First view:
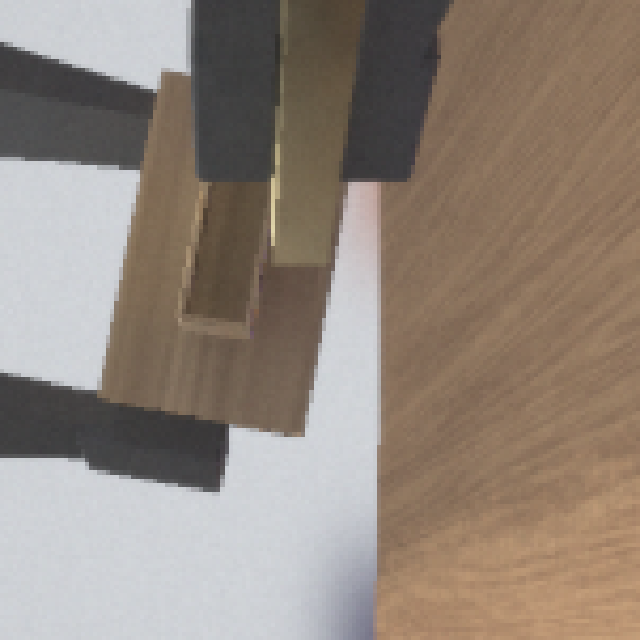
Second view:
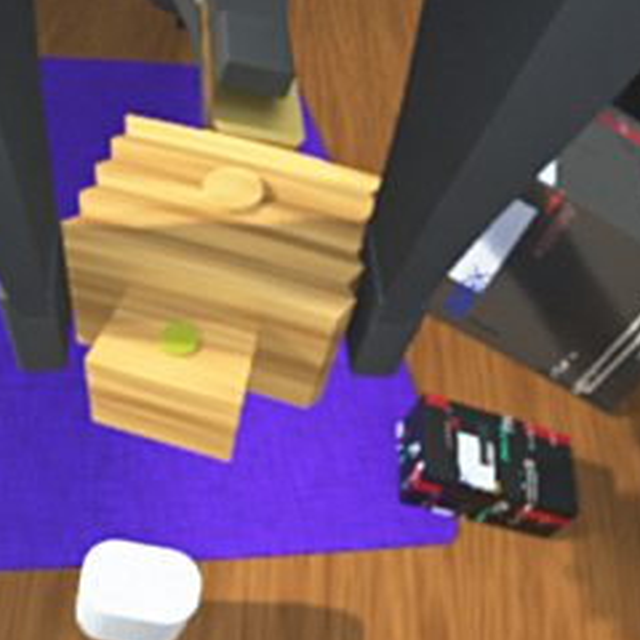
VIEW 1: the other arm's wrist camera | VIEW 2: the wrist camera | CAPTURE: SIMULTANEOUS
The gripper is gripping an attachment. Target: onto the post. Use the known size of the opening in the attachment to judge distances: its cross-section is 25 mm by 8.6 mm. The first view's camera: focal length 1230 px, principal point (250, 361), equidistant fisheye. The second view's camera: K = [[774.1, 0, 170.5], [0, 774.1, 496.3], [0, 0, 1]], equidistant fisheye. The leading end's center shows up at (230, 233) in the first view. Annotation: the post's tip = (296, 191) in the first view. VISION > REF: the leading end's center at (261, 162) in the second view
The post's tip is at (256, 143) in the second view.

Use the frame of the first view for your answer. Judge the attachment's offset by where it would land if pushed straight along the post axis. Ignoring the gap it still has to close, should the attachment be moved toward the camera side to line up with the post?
Yes
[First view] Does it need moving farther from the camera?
No.
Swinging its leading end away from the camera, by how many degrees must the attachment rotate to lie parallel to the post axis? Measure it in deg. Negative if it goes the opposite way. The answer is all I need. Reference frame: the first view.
+18
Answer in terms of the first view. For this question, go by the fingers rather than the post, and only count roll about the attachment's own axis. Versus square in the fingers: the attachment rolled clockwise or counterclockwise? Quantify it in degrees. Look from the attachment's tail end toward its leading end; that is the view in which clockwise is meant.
0 degrees
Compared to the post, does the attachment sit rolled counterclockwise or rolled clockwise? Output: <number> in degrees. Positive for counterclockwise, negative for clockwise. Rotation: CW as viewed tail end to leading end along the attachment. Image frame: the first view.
+11
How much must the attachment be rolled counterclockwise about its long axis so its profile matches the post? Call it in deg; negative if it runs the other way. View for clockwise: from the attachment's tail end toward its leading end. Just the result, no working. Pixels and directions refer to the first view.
-11
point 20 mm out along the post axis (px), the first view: (290, 260)
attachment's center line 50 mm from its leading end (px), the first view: (233, 280)
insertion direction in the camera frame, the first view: [0.01, -0.38, -0.93]
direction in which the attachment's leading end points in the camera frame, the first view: [0.01, -0.07, -1.00]
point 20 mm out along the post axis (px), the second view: (261, 202)
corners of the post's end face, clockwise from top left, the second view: (218, 131), (296, 146), (292, 155), (214, 141)
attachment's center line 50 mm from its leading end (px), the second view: (193, 330)
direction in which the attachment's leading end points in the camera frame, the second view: [0.31, -0.87, 0.39]
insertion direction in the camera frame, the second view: [0.01, -0.93, 0.36]
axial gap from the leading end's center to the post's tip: 16.0 mm
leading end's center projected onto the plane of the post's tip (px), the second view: (256, 116)
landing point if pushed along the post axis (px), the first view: (230, 175)
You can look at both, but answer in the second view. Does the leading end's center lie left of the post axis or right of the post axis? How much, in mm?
right, 0.7 mm
